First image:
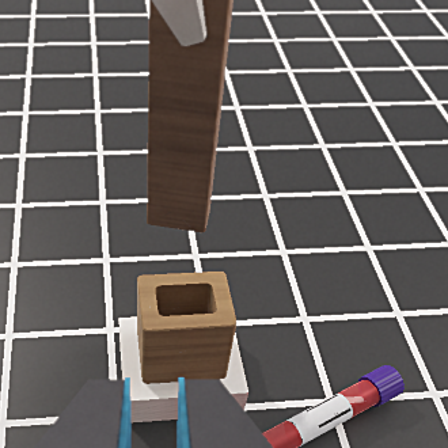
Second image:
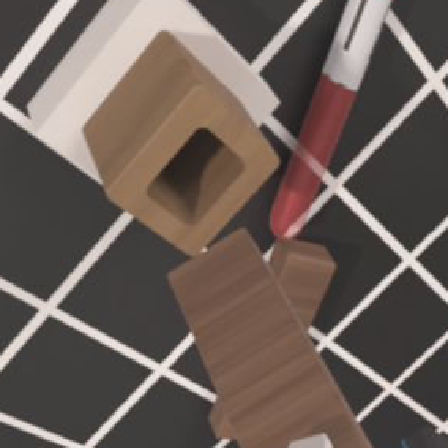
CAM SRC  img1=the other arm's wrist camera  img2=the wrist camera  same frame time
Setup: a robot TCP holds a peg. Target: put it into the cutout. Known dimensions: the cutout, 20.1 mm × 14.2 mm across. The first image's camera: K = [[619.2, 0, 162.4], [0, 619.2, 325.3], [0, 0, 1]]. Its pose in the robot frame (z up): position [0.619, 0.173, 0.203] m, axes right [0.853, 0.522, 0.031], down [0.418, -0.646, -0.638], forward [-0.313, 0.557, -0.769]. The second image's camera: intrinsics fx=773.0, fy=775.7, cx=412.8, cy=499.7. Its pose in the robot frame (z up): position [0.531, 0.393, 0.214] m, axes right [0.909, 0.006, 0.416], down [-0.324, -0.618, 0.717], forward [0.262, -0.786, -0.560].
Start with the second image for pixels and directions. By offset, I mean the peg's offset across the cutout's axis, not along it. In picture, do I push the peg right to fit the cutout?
Yes

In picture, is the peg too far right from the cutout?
No

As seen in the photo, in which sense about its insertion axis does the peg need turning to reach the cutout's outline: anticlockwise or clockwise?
anticlockwise

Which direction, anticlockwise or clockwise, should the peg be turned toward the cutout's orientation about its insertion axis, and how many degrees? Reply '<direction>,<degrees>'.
anticlockwise,17
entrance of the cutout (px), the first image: (185, 299)
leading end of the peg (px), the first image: (178, 217)
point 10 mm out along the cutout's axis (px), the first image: (187, 278)
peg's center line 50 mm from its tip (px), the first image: (188, 56)
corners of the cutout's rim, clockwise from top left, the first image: (154, 285), (211, 282), (217, 313), (158, 316)
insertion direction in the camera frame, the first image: [-0.03, 0.64, 0.77]
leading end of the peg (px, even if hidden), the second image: (219, 269)
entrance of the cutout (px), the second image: (196, 178)
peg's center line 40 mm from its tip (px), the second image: (284, 401)
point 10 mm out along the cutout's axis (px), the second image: (208, 201)
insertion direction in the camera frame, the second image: [-0.42, -0.72, 0.56]
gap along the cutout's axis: 34.2 mm
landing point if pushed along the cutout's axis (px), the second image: (176, 185)
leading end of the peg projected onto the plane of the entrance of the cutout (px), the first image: (173, 294)

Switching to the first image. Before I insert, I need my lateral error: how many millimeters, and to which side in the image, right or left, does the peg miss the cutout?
4.2 mm, left

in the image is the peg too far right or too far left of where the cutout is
too far left
